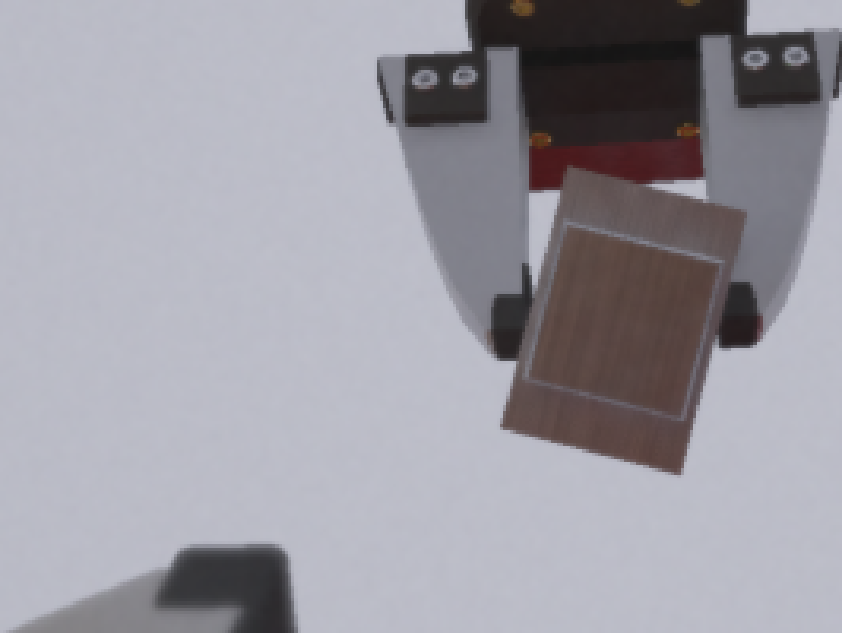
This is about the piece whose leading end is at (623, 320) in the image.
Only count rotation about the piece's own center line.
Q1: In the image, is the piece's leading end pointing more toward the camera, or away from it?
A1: toward

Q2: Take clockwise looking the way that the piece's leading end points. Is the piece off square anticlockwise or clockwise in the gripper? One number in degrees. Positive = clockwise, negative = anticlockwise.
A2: -18

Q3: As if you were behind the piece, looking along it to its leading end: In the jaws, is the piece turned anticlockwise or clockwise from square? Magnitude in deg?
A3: anticlockwise, 18°

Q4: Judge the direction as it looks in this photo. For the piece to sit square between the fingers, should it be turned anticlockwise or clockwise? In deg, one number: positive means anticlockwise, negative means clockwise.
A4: 18
